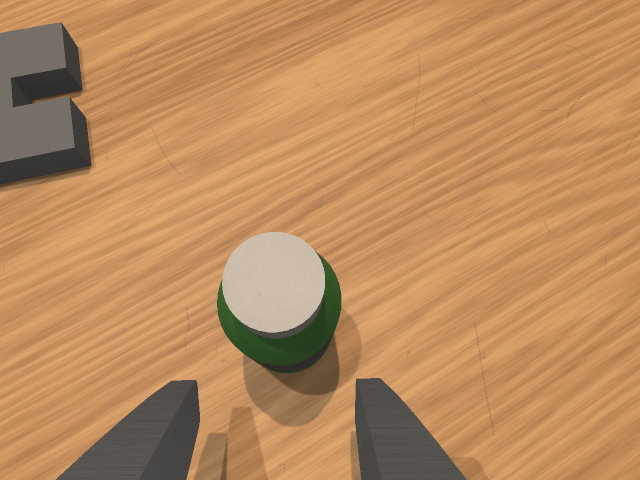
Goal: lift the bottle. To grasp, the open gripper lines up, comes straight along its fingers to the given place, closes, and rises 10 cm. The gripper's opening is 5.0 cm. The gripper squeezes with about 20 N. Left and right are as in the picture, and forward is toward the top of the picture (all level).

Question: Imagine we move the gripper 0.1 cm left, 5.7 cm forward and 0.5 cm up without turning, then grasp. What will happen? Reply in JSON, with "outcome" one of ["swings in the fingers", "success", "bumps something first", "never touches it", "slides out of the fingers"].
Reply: {"outcome": "success"}

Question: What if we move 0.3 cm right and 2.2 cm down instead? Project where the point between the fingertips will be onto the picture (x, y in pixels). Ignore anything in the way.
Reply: [288, 399]

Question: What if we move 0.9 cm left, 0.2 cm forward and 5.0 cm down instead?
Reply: [263, 393]

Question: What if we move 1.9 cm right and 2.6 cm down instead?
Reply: [331, 399]

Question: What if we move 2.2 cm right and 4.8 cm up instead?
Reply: [360, 399]
